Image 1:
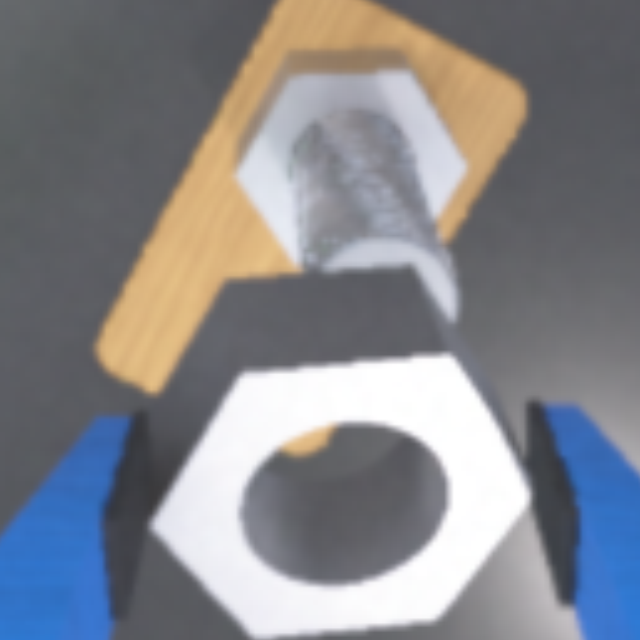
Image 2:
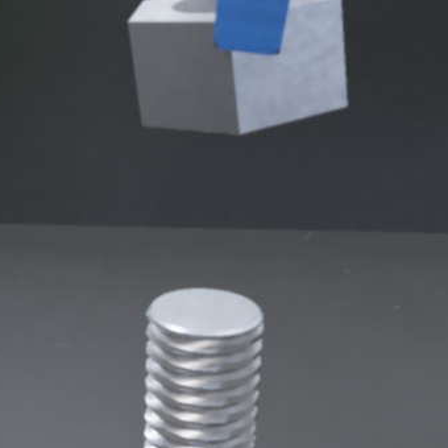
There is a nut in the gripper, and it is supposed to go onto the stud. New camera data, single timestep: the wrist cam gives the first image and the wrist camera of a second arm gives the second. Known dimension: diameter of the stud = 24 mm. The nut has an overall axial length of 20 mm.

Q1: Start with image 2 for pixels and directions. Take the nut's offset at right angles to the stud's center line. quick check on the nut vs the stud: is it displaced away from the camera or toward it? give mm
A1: away from the camera, 11.3 mm
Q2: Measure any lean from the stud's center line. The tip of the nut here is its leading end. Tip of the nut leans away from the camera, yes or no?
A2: Yes
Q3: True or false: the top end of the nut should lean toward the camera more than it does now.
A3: False
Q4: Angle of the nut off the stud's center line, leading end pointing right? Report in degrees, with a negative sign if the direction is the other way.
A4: +8
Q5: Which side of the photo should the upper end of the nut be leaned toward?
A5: The right.
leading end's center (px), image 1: (320, 403)
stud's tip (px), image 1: (383, 307)
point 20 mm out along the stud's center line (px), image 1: (396, 365)
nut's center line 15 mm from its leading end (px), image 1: (339, 477)
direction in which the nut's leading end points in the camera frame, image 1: [-0.16, -0.57, 0.81]
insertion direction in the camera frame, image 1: [-0.07, -0.45, 0.89]
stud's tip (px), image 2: (205, 308)
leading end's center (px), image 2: (244, 101)
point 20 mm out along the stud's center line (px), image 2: (209, 214)
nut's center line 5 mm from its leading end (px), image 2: (242, 77)
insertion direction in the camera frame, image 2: [-0.01, 0.95, 0.31]
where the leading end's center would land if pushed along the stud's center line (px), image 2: (234, 289)
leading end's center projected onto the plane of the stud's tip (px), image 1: (306, 278)
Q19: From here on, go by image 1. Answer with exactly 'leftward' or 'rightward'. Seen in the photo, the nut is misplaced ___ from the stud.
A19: leftward
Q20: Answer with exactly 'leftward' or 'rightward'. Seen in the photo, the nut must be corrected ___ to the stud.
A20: rightward
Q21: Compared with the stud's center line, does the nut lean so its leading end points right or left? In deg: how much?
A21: 4° left
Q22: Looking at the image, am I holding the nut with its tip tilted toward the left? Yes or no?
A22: Yes
